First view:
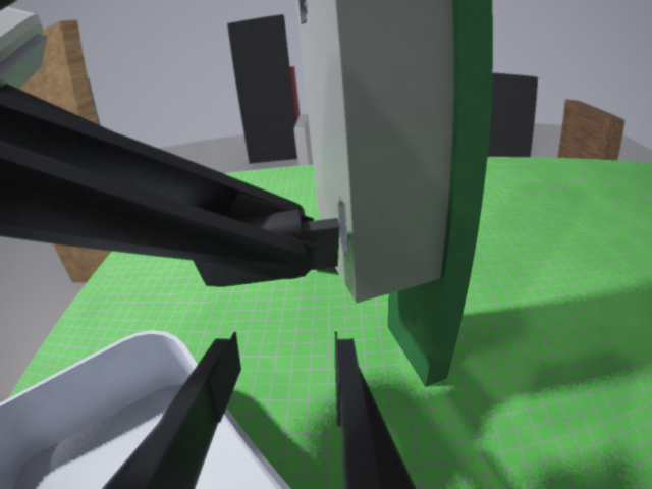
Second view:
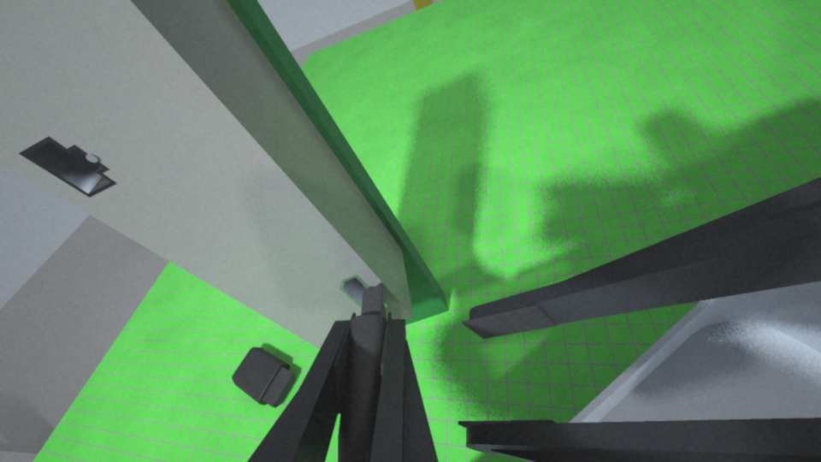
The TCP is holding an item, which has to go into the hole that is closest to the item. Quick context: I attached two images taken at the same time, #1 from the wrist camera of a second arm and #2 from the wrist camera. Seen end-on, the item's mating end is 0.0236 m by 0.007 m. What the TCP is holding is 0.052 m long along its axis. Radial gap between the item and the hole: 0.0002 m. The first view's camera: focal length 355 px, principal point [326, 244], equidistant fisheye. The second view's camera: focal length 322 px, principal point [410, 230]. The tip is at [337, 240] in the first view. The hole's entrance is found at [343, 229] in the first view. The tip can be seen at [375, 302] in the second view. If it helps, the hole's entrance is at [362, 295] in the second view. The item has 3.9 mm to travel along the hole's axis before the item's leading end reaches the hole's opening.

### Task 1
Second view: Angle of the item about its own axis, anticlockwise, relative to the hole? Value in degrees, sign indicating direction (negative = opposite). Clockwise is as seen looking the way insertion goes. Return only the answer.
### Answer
-20.6
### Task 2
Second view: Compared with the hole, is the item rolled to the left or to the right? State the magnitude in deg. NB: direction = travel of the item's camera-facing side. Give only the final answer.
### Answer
20.6 degrees right
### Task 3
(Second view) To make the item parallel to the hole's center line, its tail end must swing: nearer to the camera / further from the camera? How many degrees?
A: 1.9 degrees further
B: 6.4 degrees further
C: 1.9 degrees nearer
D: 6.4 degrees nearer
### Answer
C
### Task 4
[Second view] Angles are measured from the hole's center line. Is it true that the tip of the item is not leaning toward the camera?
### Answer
No
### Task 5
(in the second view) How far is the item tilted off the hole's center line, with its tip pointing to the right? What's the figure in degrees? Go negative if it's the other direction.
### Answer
+8.0
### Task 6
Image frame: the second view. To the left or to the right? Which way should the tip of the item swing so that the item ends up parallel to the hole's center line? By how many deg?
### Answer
8.0 degrees left
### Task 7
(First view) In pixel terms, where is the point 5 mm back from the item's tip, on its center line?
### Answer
[323, 242]
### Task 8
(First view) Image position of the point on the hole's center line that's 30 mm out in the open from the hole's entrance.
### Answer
[264, 247]
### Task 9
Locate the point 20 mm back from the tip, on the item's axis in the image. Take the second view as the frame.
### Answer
[371, 354]
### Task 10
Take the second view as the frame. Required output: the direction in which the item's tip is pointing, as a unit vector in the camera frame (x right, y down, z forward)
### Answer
[-0.01, -0.74, 0.67]
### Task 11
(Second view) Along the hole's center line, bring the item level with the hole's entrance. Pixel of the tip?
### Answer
[374, 293]
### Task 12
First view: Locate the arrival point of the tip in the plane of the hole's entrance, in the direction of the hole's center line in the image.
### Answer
[347, 238]
